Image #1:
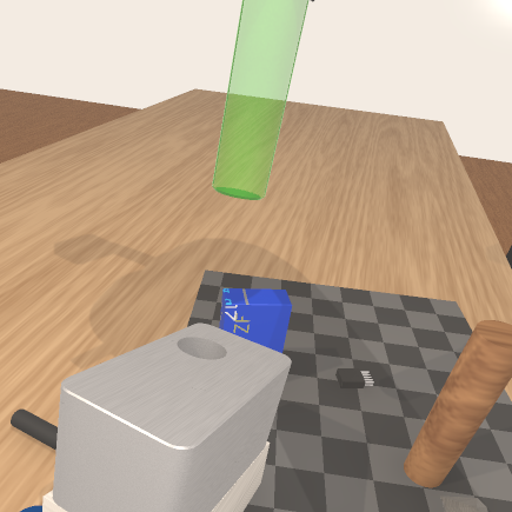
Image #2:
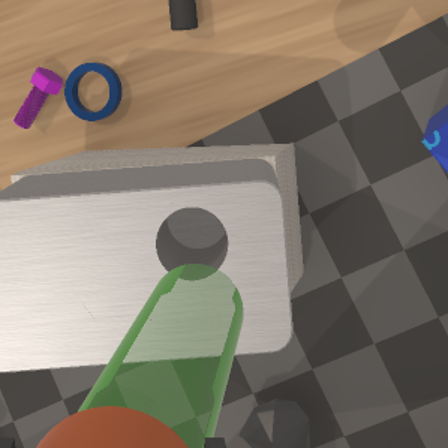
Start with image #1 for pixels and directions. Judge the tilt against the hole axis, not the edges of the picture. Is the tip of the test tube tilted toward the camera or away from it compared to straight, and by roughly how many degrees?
Away from the camera, 6°

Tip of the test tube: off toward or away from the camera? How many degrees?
Away, 6°

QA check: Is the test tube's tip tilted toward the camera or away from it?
The tip is tilted 6° away from the camera.

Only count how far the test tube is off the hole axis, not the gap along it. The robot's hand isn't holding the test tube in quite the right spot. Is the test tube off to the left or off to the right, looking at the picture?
It's off to the right.

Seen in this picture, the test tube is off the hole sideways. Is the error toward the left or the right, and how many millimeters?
Toward the right, 0.8 mm

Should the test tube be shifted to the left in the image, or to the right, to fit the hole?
It should be shifted to the left.

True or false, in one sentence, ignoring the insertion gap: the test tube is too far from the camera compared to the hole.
True, it is too far from the camera.

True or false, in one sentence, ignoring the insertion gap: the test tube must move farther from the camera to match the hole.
False, it must not move farther from the camera.

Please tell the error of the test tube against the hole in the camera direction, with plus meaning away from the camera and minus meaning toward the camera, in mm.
+5.0 mm

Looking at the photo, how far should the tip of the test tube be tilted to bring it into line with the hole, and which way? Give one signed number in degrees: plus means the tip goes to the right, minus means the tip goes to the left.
-2°

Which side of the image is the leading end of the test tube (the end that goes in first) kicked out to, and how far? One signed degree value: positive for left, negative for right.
-2°
